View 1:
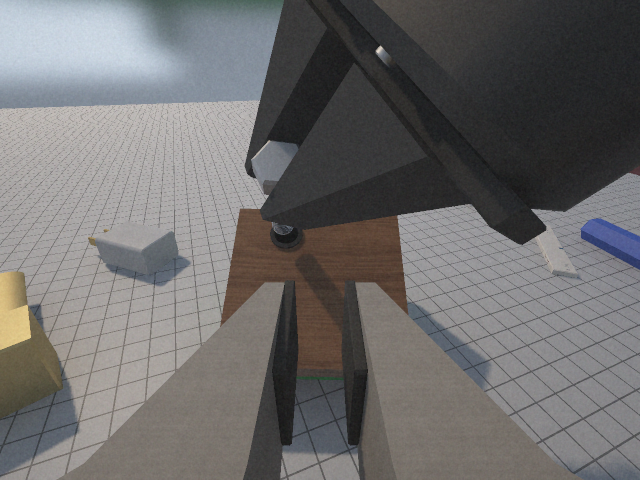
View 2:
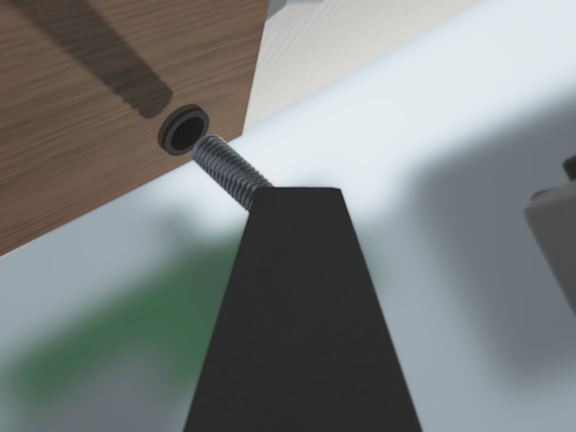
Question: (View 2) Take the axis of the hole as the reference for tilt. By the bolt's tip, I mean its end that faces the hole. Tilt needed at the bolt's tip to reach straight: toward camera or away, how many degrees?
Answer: Toward, 10°

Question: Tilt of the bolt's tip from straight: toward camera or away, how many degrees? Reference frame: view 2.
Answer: Away, 10°
